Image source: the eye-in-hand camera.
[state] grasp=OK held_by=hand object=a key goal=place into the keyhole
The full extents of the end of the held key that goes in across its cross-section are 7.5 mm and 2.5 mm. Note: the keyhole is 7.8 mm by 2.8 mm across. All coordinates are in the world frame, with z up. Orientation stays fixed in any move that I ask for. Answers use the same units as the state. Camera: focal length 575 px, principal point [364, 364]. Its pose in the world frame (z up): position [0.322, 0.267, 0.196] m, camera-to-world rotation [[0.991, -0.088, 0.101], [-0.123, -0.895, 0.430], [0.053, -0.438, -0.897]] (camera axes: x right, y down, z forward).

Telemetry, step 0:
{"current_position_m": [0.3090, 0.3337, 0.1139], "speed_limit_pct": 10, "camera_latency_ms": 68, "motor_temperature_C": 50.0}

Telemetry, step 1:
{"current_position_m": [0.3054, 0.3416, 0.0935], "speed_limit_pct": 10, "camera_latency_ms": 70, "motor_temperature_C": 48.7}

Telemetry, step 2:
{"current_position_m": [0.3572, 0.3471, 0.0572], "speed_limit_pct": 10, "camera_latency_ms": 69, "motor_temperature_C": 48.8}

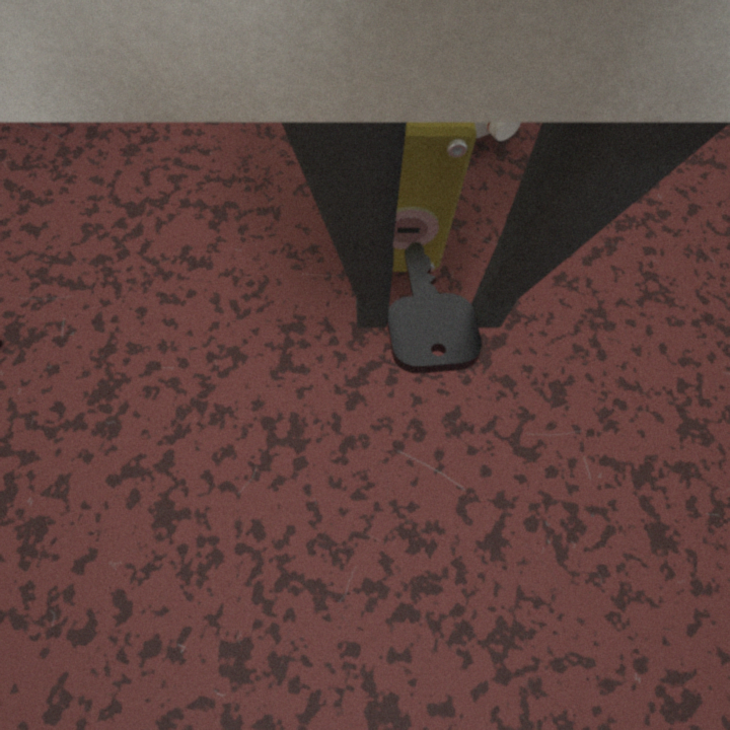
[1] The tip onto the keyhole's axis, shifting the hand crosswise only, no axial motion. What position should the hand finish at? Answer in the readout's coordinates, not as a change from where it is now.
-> [0.3585, 0.3470, 0.0408]

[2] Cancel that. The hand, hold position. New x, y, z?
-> [0.3572, 0.3471, 0.0572]
